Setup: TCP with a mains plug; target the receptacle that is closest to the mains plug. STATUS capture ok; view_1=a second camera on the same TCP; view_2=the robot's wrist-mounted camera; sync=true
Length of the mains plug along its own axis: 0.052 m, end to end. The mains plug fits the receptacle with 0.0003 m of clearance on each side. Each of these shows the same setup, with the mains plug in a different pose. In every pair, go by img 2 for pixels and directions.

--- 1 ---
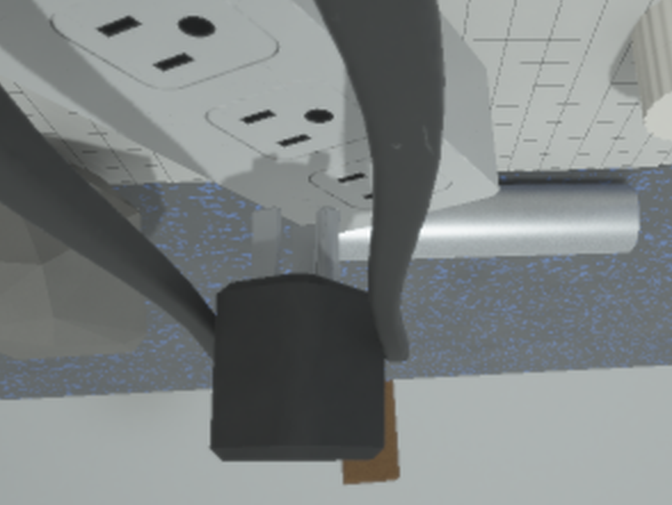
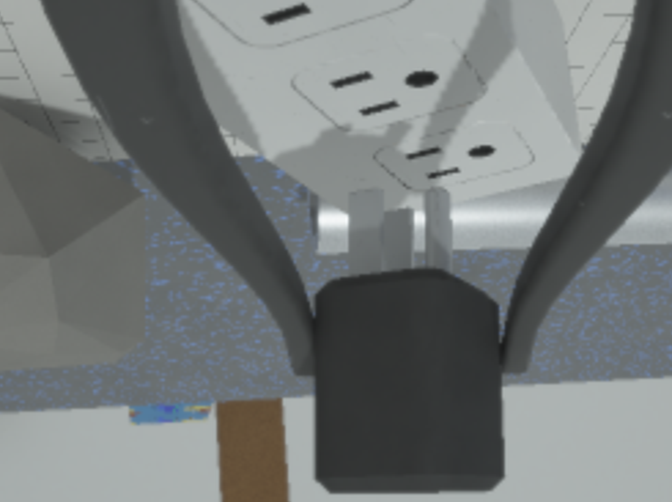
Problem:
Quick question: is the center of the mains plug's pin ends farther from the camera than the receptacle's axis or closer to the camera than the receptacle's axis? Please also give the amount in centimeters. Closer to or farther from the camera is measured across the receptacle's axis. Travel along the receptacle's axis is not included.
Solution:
0.21 cm farther

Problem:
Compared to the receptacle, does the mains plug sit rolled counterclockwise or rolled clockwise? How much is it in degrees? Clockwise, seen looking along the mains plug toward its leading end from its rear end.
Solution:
3.7° counterclockwise

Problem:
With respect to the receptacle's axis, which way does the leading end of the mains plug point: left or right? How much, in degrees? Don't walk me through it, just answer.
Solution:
4.7° right

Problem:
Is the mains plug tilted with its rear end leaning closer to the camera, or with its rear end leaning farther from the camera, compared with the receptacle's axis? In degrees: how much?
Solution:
3.1° farther

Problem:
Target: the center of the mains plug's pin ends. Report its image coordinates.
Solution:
[407, 196]

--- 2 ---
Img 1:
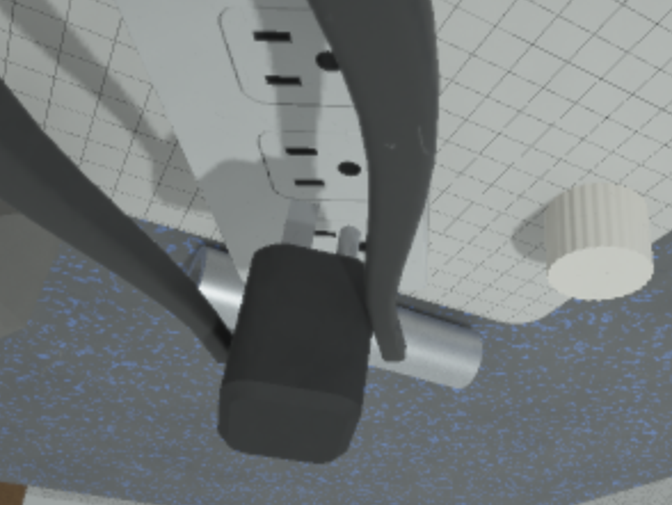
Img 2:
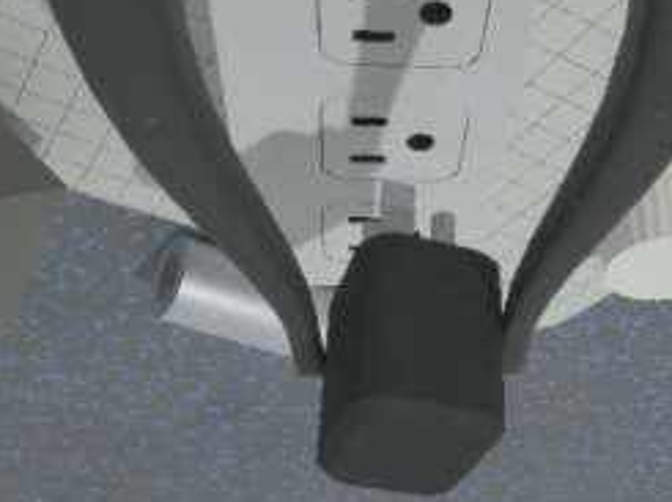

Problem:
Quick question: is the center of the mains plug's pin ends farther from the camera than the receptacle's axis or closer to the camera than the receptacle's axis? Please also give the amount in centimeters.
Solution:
1.08 cm closer

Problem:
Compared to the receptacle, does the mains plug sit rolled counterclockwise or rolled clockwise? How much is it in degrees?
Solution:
14.2° clockwise

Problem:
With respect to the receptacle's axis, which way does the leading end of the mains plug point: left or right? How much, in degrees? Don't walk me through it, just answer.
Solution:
2.0° right

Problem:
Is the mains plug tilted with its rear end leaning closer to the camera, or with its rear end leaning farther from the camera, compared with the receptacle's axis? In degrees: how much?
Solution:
5.7° closer

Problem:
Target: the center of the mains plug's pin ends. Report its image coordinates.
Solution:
[414, 210]
